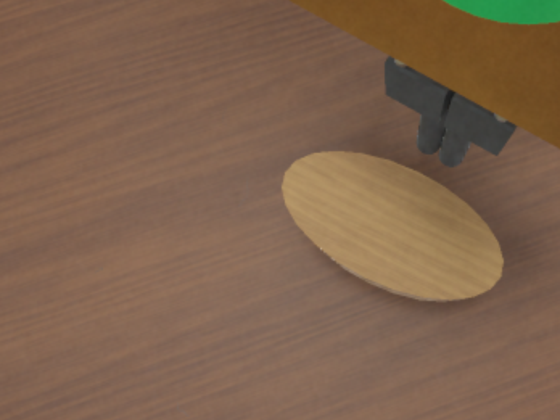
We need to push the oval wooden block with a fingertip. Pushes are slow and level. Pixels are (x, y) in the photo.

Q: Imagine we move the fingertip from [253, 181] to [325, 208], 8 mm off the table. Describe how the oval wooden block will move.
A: It slides along with almost no turn.
